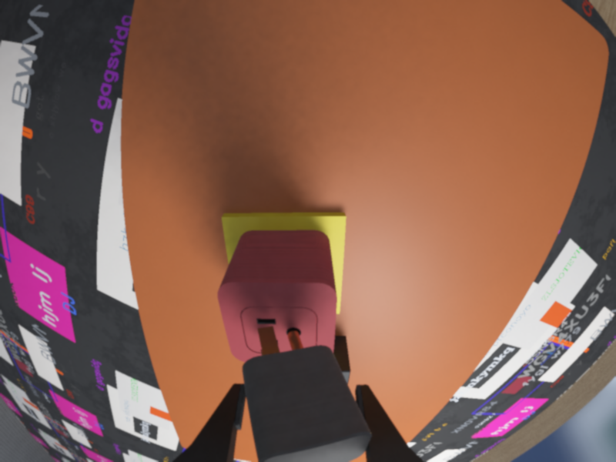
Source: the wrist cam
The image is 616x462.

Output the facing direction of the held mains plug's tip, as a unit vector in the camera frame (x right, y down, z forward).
[-0.26, -0.42, 0.87]
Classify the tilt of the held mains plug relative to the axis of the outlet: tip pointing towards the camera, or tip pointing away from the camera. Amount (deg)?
away, 3°
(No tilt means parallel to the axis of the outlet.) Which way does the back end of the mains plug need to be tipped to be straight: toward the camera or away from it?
The back end needs to be tipped away from the camera.
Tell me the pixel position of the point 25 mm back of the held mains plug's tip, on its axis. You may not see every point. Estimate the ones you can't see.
(292, 384)
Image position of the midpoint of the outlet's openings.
(279, 332)
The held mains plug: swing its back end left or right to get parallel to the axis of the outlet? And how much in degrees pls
left, 15°
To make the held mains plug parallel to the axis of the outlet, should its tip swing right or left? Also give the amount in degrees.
right, 15°
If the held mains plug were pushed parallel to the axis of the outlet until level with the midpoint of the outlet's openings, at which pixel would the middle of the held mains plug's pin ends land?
(279, 331)
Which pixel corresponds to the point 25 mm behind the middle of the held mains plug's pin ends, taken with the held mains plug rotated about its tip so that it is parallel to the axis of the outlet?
(273, 386)
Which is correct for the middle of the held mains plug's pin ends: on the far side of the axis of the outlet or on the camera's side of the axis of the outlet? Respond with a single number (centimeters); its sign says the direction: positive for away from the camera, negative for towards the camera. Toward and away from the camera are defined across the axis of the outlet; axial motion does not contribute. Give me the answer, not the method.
-0.08
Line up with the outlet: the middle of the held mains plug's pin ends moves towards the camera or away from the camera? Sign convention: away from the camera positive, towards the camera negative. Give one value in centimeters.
0.08
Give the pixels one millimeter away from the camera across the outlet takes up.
1.6
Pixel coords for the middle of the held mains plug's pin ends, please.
(278, 336)
